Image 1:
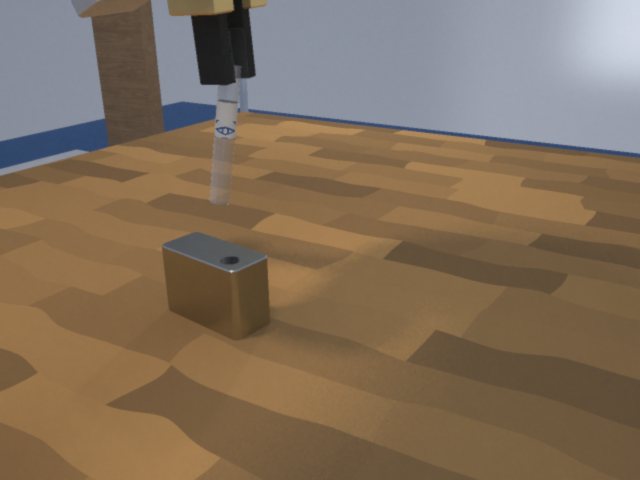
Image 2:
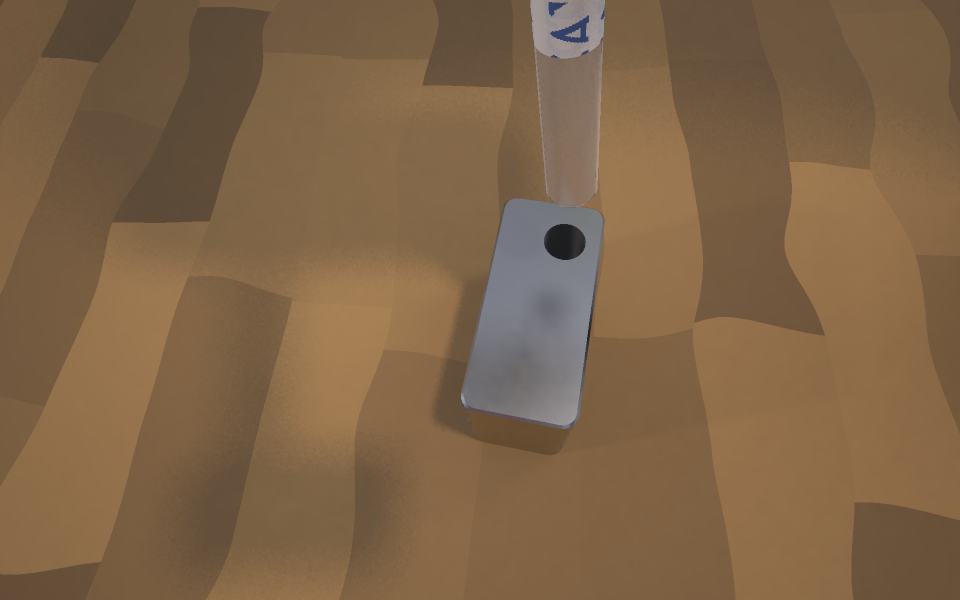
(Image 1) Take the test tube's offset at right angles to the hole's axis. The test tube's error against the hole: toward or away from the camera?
Away

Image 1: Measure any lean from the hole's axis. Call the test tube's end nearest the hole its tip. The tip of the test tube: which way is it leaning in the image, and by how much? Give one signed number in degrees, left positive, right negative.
8°

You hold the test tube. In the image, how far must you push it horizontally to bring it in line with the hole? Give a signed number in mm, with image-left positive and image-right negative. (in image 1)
-4.2 mm

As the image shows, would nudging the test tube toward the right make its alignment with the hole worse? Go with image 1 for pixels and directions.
No

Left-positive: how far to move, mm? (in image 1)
-4.2 mm

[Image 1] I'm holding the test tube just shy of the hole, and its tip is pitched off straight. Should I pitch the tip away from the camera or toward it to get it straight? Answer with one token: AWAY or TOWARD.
AWAY
